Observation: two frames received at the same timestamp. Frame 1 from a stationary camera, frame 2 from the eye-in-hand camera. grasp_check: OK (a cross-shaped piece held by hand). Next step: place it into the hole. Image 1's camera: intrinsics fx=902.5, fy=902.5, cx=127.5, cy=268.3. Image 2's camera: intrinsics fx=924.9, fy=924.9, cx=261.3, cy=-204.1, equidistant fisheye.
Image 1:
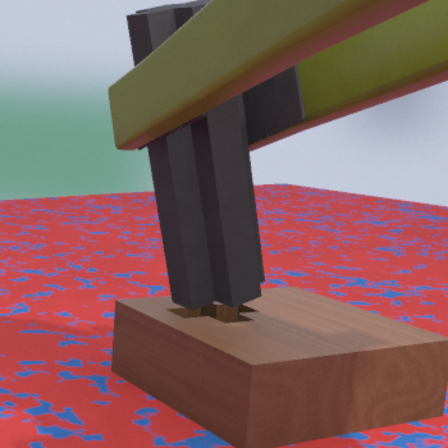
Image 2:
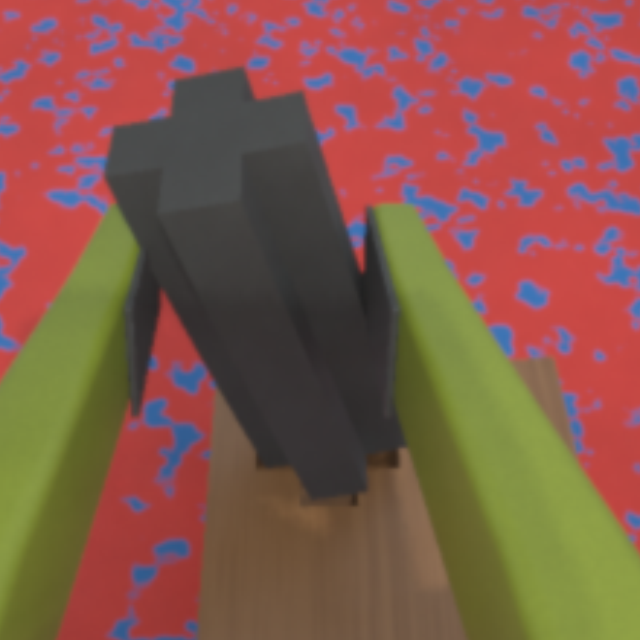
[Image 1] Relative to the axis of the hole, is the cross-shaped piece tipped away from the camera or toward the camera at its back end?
Toward

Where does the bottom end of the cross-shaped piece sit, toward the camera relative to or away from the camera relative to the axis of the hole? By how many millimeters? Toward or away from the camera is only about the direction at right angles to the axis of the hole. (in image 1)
0.2 mm away

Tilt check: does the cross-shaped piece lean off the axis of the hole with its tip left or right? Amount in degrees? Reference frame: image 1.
12° right

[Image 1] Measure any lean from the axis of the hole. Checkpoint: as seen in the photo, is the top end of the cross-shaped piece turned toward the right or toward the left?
left

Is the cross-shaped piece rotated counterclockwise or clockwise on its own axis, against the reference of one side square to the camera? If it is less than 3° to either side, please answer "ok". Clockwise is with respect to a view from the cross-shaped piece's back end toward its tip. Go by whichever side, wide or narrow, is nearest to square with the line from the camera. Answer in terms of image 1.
Counterclockwise

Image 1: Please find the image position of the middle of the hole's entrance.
(212, 310)

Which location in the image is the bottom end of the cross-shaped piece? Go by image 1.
(219, 291)

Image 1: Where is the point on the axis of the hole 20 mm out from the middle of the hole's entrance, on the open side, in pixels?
(217, 250)

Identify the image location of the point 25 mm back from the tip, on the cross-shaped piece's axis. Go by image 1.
(208, 219)

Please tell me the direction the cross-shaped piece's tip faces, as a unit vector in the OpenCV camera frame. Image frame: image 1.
[0.16, 0.93, 0.33]

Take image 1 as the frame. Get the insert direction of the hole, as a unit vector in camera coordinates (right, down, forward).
[-0.06, 0.98, 0.20]

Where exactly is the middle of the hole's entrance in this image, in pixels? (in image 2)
(327, 447)

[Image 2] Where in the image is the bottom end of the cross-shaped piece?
(336, 436)

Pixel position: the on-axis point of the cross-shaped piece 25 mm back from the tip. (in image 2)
(308, 377)

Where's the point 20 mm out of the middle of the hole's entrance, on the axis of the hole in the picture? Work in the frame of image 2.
(332, 401)

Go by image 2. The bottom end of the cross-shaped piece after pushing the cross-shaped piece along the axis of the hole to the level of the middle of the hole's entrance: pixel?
(334, 450)

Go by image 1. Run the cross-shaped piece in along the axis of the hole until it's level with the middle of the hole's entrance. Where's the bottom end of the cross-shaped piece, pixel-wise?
(217, 310)
